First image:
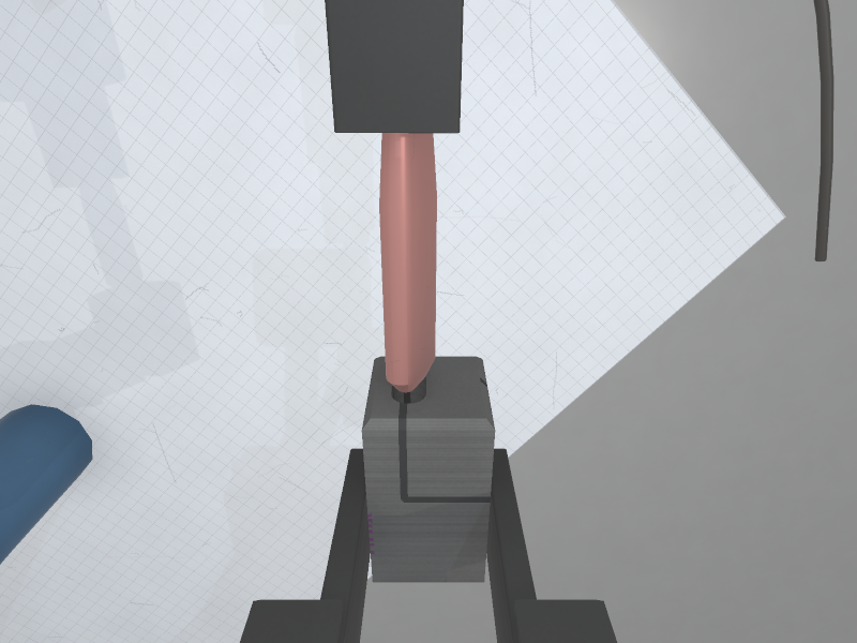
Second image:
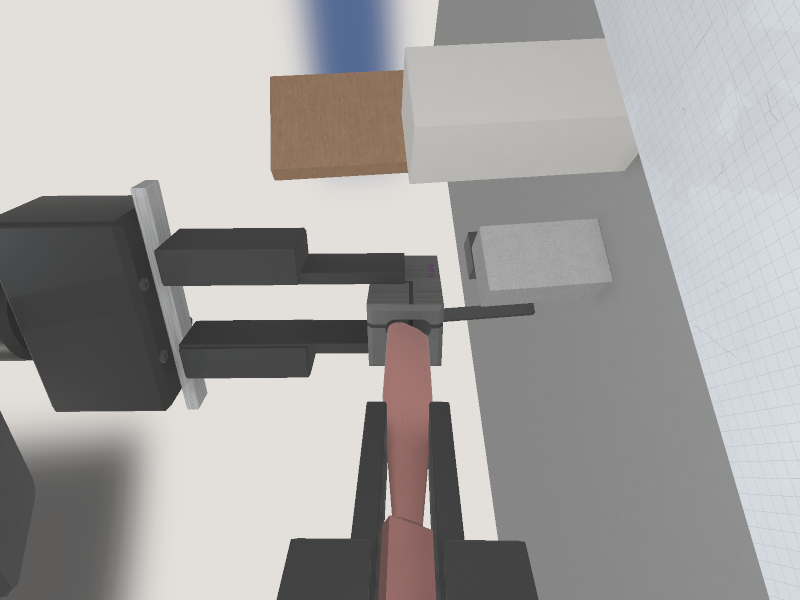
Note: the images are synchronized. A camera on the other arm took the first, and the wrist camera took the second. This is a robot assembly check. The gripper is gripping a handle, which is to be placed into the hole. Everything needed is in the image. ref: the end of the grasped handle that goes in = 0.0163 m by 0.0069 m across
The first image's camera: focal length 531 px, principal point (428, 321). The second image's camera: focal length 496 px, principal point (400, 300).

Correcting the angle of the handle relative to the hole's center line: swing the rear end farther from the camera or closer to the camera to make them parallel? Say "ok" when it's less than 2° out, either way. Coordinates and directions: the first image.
ok
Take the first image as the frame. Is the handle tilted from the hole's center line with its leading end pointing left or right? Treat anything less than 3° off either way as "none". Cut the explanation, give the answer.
none
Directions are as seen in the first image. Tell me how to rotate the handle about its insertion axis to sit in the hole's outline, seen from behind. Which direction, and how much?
Counterclockwise, 26 degrees
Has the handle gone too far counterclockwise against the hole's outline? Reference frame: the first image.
No
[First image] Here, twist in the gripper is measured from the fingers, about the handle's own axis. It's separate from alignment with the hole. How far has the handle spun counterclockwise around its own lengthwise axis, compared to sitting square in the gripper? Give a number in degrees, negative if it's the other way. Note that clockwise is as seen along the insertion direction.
-26
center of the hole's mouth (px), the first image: (409, 381)
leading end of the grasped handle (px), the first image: (411, 381)
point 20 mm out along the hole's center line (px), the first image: (407, 304)
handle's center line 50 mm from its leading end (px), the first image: (408, 160)
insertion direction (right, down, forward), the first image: [0.00, 0.89, 0.45]
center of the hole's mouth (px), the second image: (408, 328)
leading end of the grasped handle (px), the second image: (408, 330)
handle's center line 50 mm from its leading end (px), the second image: (407, 419)
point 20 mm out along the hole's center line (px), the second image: (408, 358)
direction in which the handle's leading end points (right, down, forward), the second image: [0.02, -0.46, 0.89]
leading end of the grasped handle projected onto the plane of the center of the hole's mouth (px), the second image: (408, 329)
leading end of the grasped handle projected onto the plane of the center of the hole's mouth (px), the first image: (411, 381)
